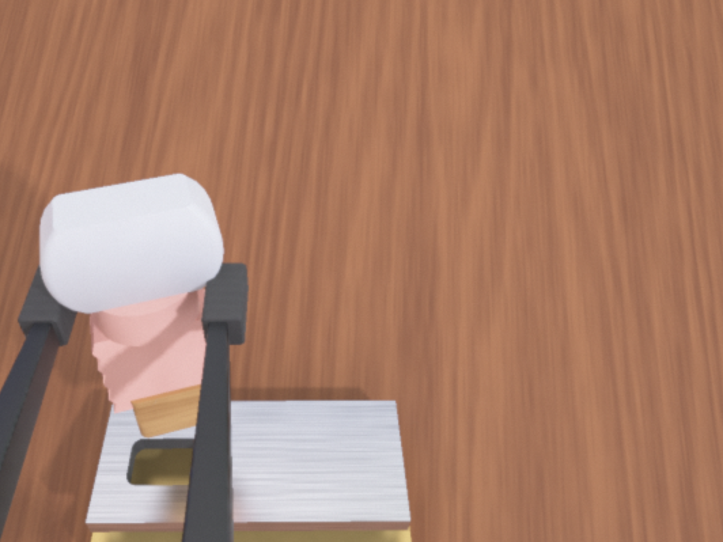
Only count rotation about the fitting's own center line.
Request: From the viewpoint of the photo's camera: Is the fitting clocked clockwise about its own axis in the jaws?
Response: No
